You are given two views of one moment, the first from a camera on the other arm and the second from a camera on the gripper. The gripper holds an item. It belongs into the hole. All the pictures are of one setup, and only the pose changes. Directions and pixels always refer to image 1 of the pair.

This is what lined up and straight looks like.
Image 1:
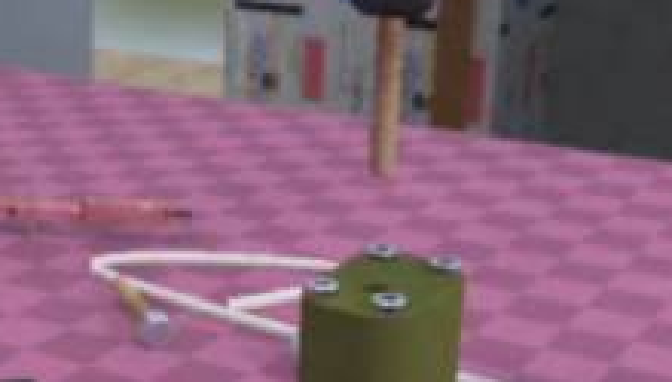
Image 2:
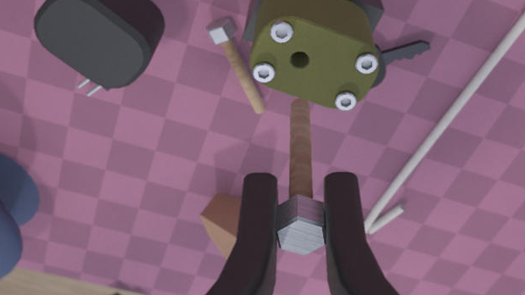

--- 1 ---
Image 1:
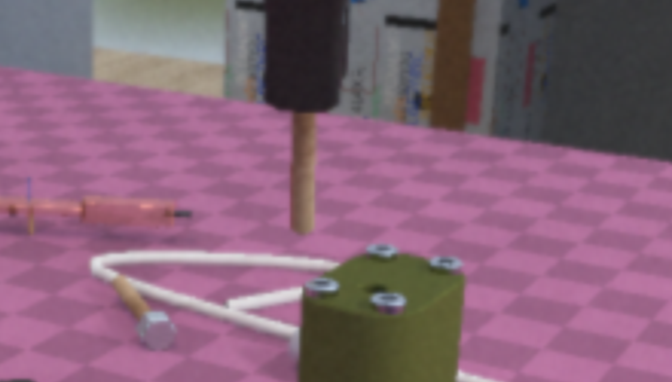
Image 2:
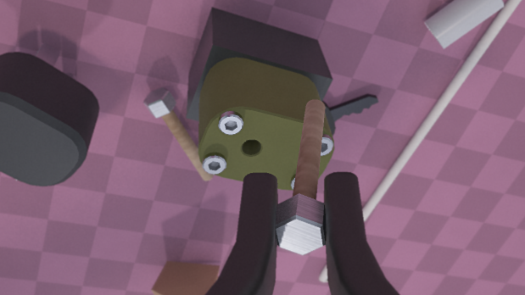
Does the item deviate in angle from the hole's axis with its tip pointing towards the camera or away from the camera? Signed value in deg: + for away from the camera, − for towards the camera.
14
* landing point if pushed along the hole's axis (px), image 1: [301, 255]
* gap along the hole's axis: 5.6 mm
